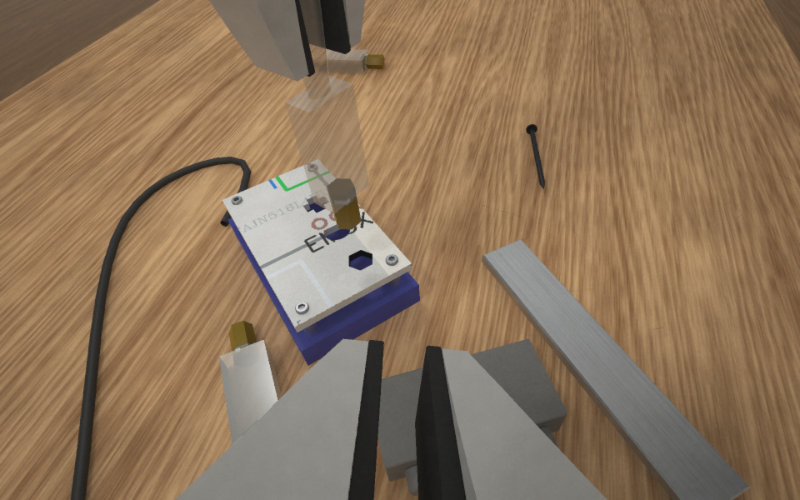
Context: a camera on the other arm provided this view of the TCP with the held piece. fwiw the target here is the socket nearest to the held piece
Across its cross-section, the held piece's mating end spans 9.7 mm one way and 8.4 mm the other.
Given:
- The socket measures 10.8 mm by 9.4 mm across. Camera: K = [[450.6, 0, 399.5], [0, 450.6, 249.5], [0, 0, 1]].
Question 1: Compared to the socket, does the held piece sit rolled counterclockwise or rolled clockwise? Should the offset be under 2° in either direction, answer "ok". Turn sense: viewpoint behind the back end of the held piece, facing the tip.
counterclockwise
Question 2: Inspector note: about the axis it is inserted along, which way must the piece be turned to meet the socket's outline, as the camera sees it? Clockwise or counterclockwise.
clockwise
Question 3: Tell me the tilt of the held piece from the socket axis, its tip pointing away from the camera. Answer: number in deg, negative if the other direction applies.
0
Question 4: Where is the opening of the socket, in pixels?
(360, 259)
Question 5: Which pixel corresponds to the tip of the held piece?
(348, 221)
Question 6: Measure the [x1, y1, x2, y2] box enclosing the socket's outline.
[348, 250, 372, 270]
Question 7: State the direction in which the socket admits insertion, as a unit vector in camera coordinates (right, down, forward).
[0.07, 0.66, 0.74]
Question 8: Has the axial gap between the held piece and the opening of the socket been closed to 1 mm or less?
no
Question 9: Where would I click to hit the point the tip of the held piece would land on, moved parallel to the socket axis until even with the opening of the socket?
(357, 260)
